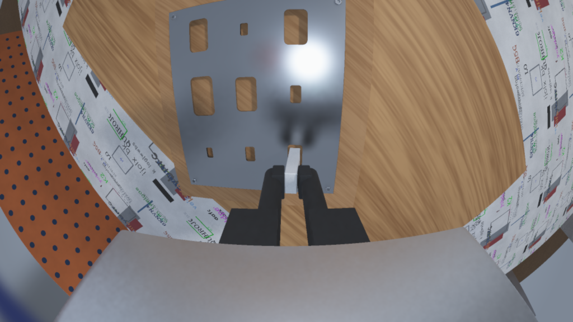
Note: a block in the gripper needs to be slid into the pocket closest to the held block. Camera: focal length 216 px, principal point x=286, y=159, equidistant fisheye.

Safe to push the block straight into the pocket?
Yes. It's lined up and straight, so guide it straight in.
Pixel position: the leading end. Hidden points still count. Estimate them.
x=294, y=156
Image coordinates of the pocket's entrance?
x=294, y=155
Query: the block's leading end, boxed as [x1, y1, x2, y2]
[290, 148, 299, 164]
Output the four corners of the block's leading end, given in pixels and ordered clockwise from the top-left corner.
x=290, y=148, x=299, y=148, x=299, y=164, x=290, y=164
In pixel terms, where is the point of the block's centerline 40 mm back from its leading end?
x=290, y=183
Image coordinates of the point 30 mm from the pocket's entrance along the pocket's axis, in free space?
x=292, y=173
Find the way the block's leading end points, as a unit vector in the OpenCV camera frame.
[0.10, -0.44, 0.89]
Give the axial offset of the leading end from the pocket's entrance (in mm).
3.3 mm
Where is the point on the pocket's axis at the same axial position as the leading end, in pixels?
x=294, y=157
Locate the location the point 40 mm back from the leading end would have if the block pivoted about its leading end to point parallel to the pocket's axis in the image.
x=290, y=183
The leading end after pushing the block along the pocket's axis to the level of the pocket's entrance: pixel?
x=295, y=154
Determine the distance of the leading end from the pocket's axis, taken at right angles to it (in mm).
0.8 mm
